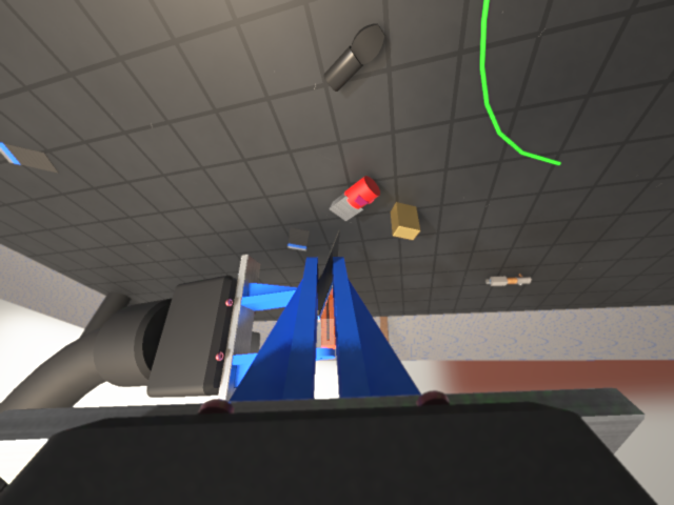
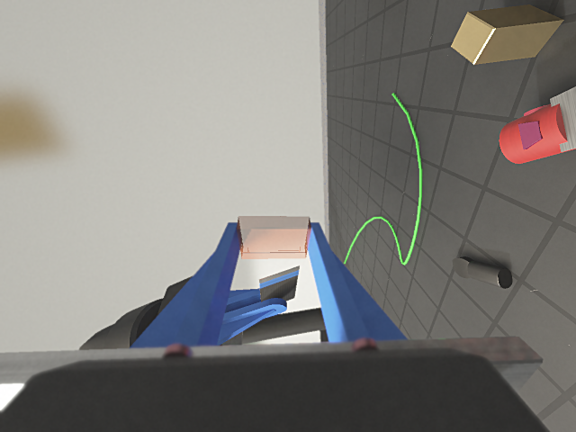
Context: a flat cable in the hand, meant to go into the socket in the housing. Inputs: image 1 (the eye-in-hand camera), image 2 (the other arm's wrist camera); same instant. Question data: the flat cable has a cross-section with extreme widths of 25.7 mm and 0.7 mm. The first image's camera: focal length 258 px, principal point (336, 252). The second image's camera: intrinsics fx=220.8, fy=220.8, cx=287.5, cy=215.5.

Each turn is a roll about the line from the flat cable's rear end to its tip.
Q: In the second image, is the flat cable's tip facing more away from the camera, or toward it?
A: Toward
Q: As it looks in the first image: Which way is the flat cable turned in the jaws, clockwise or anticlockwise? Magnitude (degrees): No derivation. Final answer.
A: 20 deg clockwise
